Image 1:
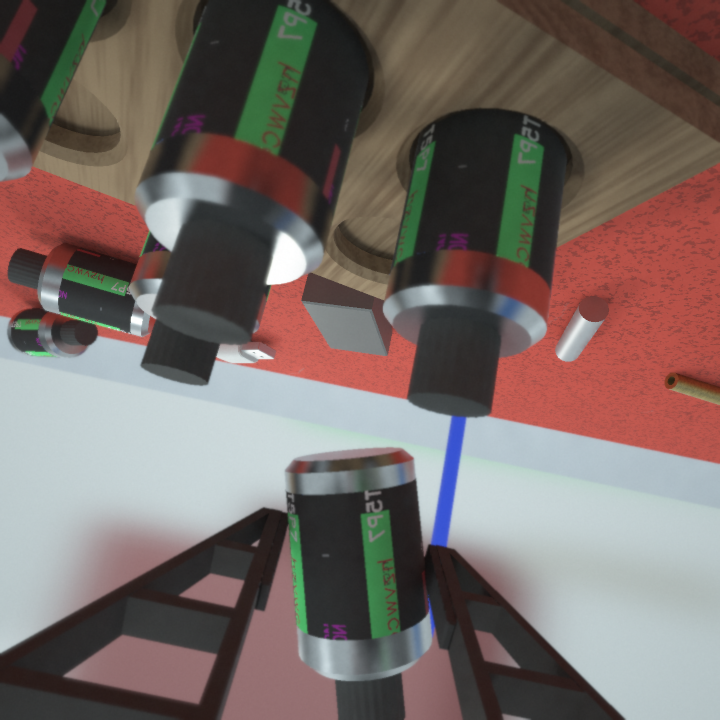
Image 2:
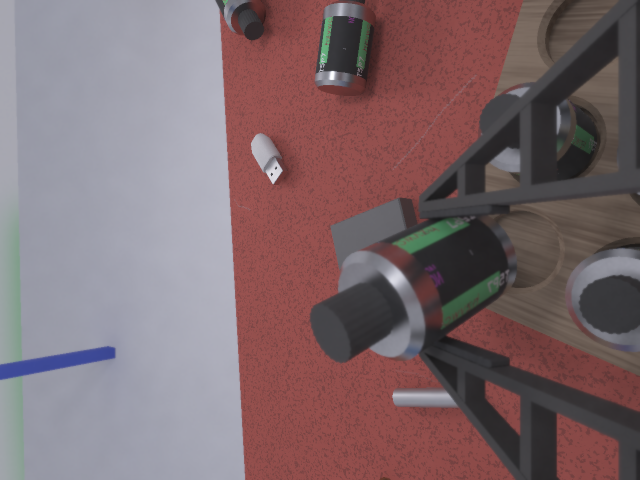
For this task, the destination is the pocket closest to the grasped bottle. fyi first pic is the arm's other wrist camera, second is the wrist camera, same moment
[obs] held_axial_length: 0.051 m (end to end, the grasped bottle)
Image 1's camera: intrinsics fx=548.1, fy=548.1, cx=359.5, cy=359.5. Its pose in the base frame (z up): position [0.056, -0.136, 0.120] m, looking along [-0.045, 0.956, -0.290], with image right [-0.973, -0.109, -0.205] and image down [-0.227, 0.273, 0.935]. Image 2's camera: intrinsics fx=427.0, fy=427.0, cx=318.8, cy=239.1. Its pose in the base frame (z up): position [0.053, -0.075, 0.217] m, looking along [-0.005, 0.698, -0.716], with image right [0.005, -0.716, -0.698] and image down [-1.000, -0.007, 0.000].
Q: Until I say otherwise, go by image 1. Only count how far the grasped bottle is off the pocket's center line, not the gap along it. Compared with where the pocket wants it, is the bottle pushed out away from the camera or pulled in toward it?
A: Pulled in
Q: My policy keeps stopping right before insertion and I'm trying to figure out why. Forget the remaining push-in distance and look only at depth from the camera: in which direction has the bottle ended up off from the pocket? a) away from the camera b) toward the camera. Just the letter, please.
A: b
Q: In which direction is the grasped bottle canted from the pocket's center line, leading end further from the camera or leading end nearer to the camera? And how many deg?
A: Nearer, 12 degrees
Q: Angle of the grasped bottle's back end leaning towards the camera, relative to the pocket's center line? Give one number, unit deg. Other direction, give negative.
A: -12
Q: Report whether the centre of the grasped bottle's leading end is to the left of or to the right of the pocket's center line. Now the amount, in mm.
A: 0 mm
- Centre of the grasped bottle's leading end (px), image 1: (348, 453)
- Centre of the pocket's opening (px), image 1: (389, 255)
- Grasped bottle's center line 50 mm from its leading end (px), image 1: (371, 714)
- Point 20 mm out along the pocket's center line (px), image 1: (372, 332)
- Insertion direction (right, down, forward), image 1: [0.21, -0.93, 0.29]
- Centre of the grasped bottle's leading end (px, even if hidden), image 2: (474, 252)
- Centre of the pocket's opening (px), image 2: (514, 249)
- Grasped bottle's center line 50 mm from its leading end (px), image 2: (331, 332)
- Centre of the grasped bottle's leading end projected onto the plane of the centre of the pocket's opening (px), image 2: (535, 249)
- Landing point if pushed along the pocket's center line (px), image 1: (393, 241)
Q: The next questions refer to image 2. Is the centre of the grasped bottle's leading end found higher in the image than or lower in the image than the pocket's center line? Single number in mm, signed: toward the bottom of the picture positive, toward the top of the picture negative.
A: 0
